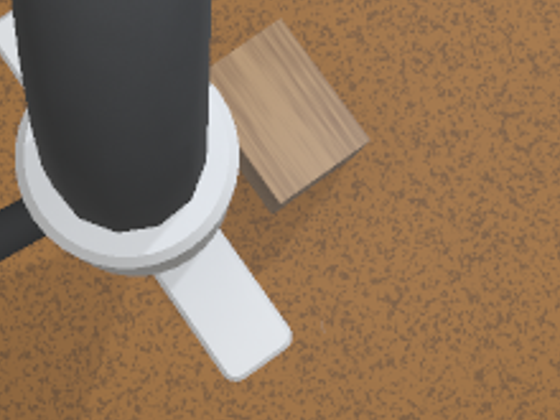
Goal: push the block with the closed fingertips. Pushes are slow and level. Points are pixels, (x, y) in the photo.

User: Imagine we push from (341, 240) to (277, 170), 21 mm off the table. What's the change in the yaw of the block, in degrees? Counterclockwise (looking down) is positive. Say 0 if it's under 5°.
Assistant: -16
